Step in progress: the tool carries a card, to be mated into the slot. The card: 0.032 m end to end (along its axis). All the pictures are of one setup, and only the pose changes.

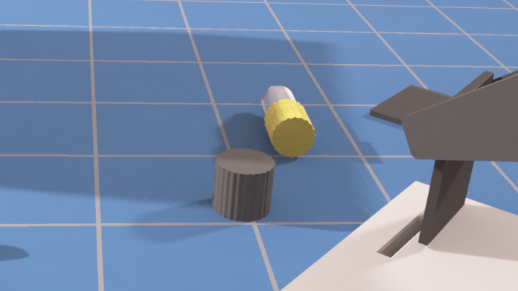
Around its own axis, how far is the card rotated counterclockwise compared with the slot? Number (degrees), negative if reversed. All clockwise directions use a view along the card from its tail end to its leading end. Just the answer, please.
3
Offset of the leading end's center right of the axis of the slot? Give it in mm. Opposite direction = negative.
6.2

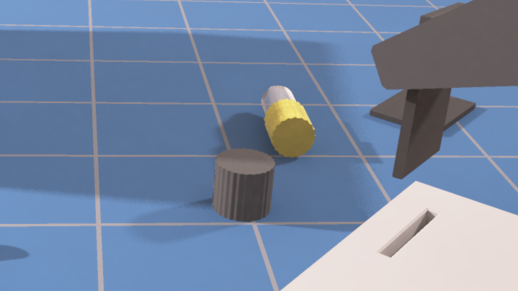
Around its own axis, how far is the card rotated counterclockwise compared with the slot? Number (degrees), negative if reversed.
5
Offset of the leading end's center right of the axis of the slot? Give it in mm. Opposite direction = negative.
-1.0

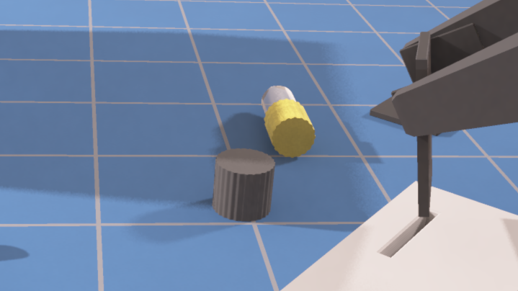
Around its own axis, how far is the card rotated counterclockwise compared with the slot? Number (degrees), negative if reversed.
22
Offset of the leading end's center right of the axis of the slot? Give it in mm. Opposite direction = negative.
1.8

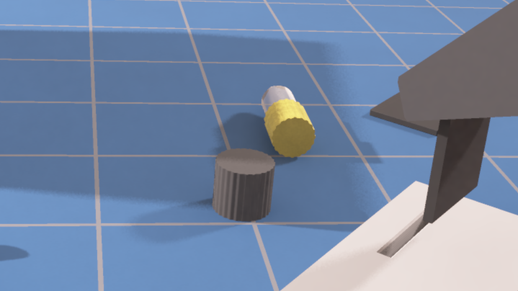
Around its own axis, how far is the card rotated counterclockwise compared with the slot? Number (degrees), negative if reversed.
0
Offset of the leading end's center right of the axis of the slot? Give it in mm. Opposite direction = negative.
7.1

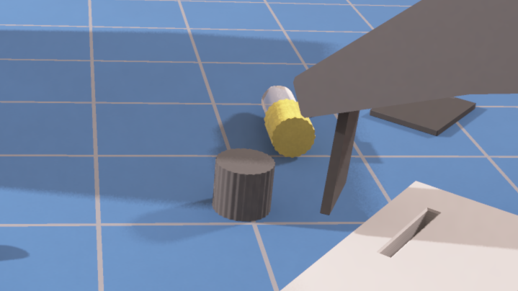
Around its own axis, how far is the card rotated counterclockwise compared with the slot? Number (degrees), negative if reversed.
19
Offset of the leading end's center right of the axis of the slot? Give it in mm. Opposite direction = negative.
-17.3

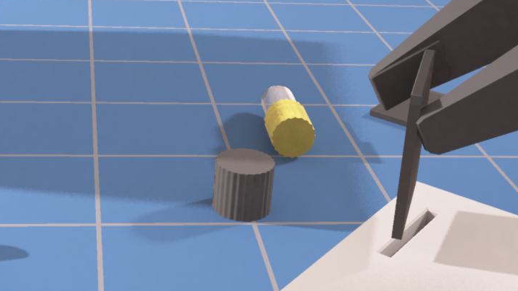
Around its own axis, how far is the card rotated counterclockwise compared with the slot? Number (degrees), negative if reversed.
18
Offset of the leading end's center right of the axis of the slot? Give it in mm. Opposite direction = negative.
-2.0

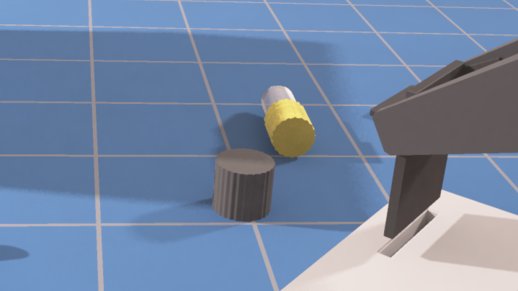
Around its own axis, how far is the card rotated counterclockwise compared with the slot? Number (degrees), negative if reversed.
0
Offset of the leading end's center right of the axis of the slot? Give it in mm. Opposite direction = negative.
0.0

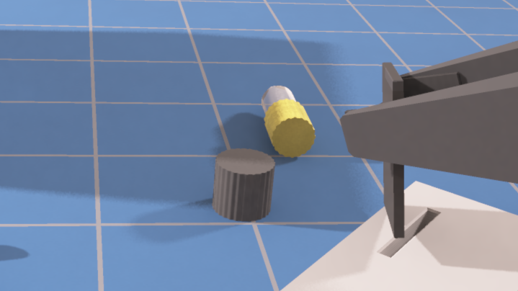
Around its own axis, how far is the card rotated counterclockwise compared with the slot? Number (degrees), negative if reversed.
30
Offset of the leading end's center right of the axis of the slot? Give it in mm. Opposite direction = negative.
-3.8
